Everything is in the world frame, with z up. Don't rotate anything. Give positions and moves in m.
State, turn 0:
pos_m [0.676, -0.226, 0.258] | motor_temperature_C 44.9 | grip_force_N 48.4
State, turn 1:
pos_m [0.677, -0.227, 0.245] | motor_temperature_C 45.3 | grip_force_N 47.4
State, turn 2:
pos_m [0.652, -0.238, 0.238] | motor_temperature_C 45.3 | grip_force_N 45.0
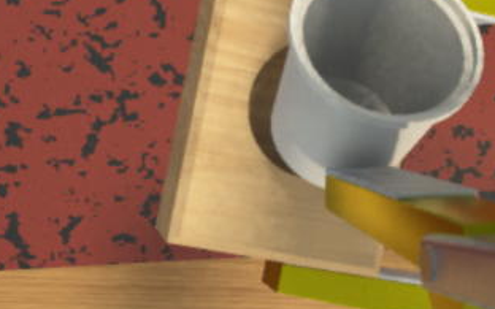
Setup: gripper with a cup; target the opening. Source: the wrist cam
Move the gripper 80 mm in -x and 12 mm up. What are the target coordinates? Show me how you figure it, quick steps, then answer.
Now at [0.652, -0.238, 0.238]
Move by [-0.080, 0.000, 0.012]
x: 0.652 - 0.080 = 0.572
y: -0.238 + 0.000 = -0.238
z: 0.238 + 0.012 = 0.250
Final answer: [0.572, -0.238, 0.250]
